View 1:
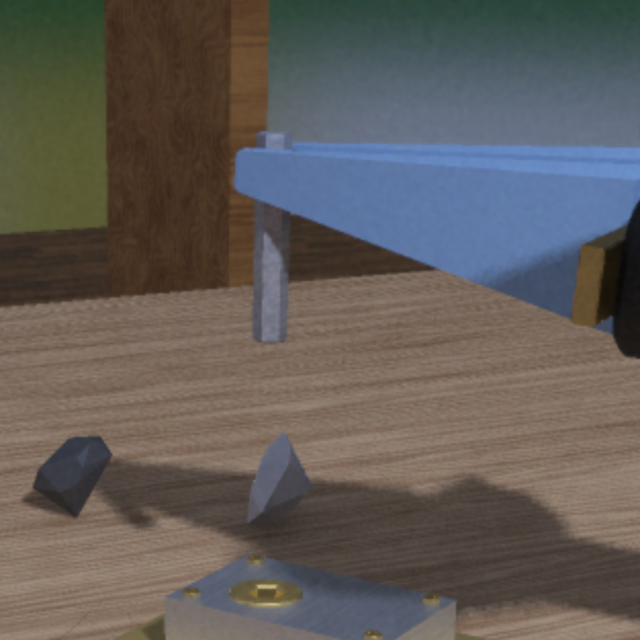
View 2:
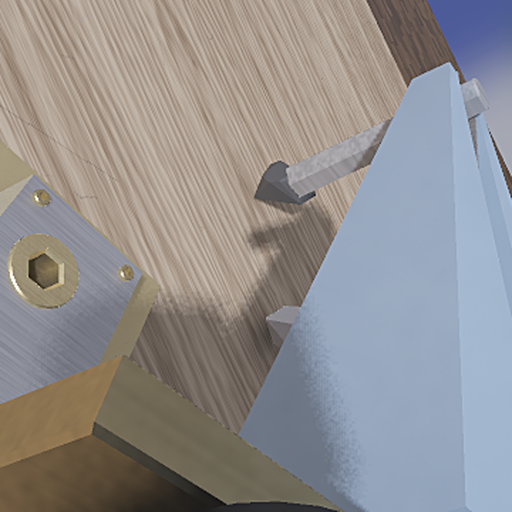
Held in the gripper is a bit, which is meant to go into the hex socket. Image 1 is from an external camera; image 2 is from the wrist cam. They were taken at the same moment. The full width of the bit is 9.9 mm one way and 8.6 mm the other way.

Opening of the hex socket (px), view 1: (266, 591)
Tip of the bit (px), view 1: (269, 340)
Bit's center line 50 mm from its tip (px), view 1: (273, 161)
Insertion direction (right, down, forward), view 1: [-0.02, 0.93, 0.38]
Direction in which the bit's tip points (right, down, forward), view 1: [-0.03, 0.93, 0.36]
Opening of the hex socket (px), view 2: (46, 269)
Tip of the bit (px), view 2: (295, 181)
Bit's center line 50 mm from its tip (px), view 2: (456, 105)
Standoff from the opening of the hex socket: 70.0 mm
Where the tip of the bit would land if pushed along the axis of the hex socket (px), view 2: (97, 277)
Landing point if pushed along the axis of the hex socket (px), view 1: (265, 571)
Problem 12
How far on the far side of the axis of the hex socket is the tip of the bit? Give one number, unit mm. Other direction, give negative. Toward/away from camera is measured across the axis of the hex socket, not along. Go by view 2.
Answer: 14.5
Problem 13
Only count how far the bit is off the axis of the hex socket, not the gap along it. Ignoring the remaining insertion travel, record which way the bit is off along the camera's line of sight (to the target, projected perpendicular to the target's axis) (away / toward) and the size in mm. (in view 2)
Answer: Away, 14.5 mm
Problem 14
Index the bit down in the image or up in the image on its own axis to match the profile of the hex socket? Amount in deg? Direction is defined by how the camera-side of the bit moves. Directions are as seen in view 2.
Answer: Up, 3°
